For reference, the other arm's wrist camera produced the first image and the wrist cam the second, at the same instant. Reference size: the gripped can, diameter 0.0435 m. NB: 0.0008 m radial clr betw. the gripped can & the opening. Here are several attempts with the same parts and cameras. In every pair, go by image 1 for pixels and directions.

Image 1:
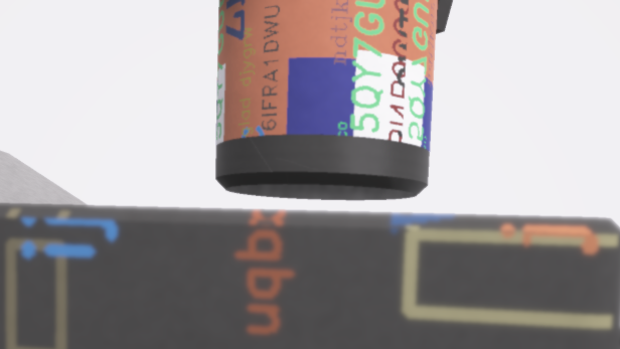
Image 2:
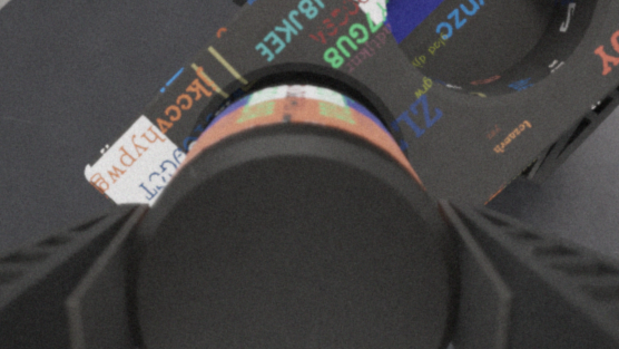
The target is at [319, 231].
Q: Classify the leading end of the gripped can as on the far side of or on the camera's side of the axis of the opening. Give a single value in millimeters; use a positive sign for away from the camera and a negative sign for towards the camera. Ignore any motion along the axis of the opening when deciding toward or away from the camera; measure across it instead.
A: 0.0

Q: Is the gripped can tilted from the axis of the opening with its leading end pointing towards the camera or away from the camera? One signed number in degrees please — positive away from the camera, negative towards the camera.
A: 0

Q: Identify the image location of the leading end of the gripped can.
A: [320, 193]

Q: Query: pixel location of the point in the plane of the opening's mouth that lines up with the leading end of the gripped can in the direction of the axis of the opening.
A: [319, 231]

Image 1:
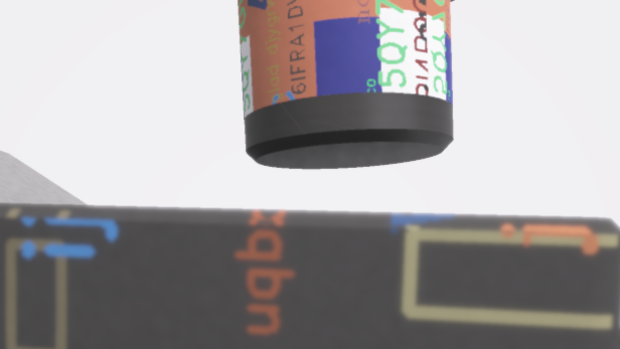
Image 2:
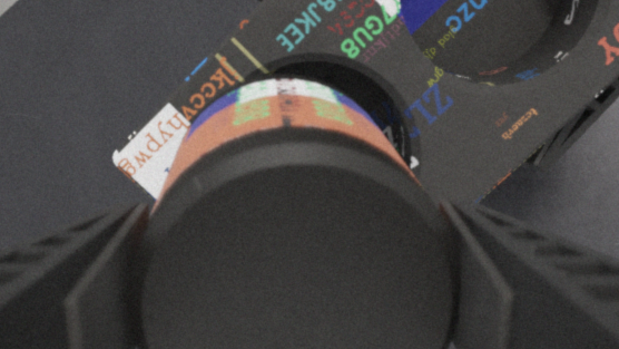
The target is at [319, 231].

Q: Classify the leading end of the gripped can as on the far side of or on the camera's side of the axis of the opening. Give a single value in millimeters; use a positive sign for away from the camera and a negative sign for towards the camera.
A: 3.9

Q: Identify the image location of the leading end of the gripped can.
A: [348, 157]

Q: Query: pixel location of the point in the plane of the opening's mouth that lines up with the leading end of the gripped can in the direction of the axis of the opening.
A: [345, 232]

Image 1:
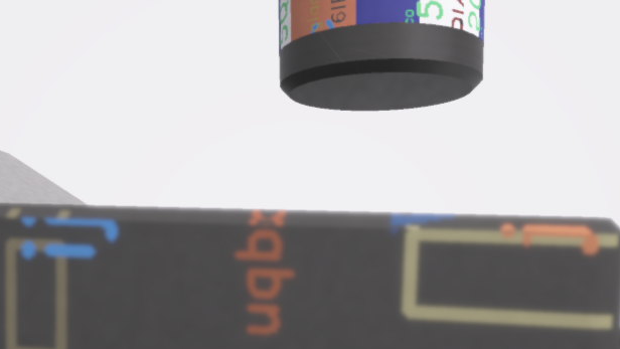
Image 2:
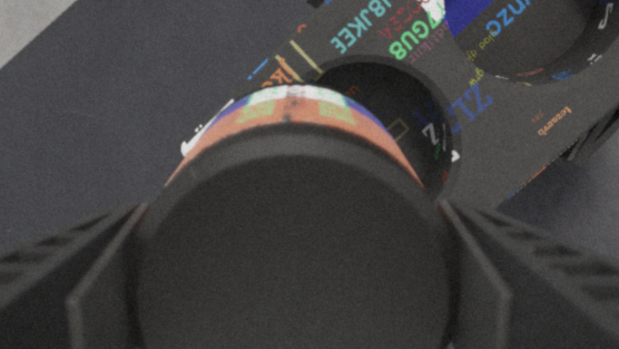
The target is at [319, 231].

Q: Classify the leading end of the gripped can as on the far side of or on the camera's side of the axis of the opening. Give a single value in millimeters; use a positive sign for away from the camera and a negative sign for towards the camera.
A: 9.4

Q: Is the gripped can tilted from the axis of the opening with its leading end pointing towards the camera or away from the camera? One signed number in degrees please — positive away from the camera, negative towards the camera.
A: 2

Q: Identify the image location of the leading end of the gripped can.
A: [379, 94]

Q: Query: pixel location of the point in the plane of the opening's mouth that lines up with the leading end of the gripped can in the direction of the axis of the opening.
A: [373, 233]

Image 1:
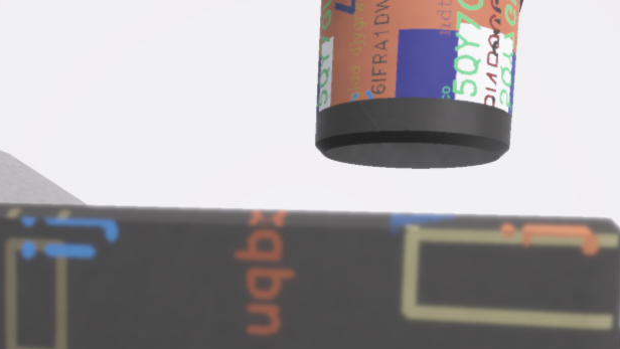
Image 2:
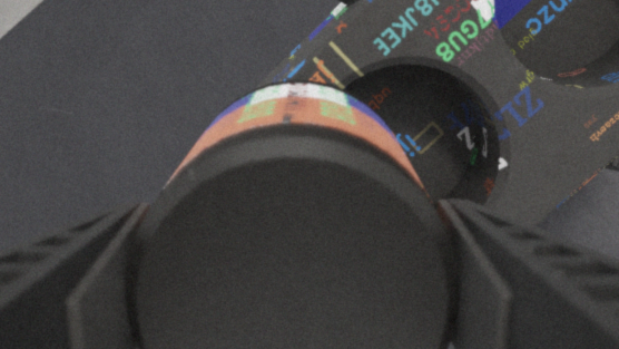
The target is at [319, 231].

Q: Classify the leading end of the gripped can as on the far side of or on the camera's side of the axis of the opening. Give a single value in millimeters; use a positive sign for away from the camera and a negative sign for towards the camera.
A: 16.1

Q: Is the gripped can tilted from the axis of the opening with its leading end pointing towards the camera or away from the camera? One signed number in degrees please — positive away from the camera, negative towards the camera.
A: 0

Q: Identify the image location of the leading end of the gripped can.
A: [409, 157]

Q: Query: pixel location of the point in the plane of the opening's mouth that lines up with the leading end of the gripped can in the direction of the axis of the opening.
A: [405, 235]

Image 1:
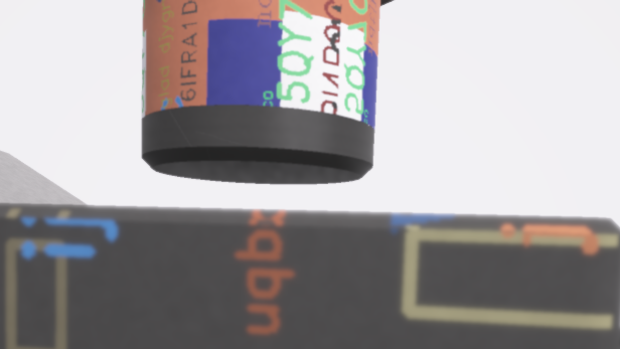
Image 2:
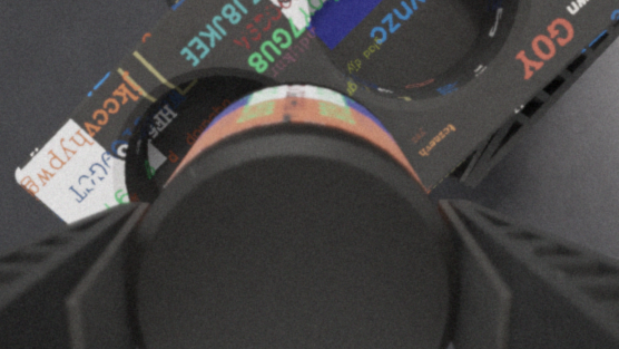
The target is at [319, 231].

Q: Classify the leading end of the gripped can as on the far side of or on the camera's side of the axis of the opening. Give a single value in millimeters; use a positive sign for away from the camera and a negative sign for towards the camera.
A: -9.9

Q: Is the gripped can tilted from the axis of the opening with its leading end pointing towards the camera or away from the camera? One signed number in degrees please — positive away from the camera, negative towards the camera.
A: 0

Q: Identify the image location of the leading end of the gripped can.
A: [258, 174]

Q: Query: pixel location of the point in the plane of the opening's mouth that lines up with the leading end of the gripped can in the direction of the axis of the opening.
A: [256, 228]

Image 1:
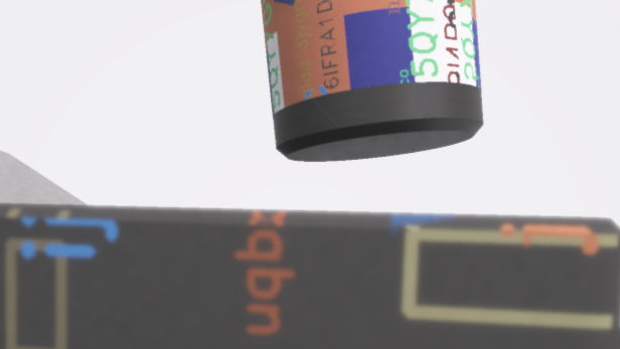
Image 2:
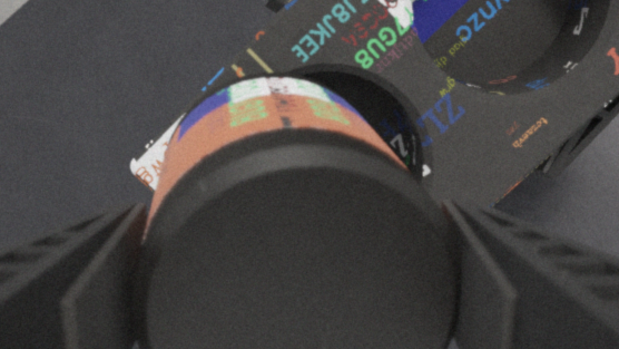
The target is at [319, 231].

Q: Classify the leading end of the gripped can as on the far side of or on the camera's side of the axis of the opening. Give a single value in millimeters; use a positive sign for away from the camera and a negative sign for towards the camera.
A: 5.3

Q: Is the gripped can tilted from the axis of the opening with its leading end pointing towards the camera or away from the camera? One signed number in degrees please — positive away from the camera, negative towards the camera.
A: 2

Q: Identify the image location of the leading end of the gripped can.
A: [378, 148]

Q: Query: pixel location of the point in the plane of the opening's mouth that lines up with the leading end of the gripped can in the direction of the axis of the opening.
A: [374, 233]
